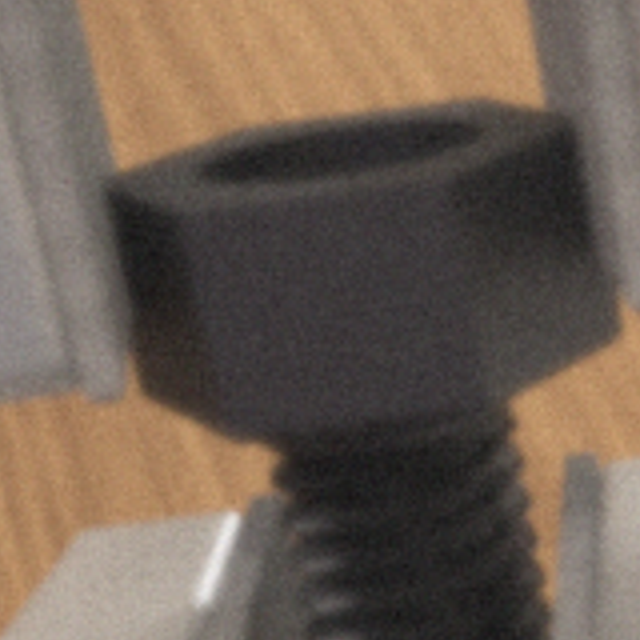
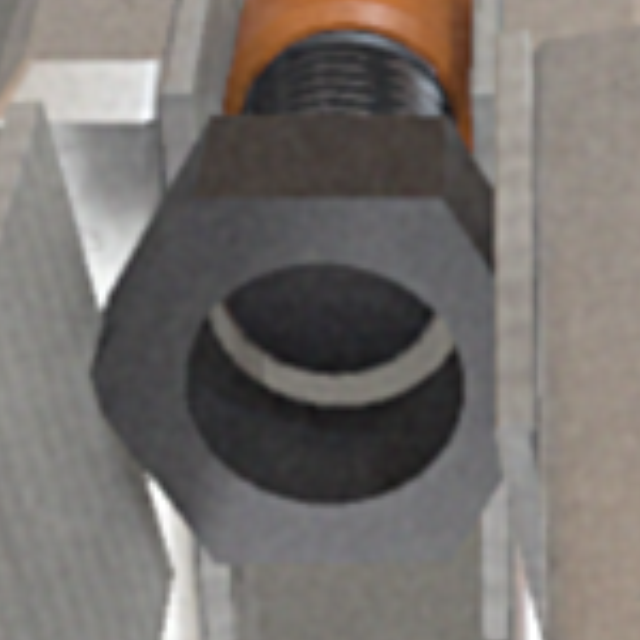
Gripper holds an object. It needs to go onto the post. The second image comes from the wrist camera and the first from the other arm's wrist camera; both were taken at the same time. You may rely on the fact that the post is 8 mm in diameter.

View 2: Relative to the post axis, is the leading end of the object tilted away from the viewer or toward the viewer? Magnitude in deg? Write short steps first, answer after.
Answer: If it were straight, the object would be seen about 27° from end-on
It's seen about 26° from end-on
Its back end leans 27 - 26 = 1° toward the viewer, so its leading end points away from the viewer
Final answer: Away, 1 deg

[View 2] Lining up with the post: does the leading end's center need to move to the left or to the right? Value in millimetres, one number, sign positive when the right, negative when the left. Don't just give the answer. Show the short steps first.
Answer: Leading end at [337, 290], post at [332, 278]
Gap along the axis ≈ 0.8 mm
Pushed straight on, it lands at [338, 279]
Its miss has a component of 6.7 px to the right
Scale that way ≈ 30.66 px/mm
Offset = 6.7 / 30.66 = 0.2 mm
Final answer: -0.2
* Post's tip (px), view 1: [383, 398]
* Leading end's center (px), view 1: [385, 373]
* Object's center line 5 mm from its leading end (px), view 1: [352, 210]
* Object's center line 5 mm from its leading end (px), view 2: [329, 360]
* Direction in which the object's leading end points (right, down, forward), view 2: [-0.13, -0.47, 0.87]
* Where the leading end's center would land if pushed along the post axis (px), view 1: [390, 397]

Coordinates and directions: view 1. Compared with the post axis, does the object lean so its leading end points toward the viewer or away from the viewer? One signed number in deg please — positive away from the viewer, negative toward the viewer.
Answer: 0
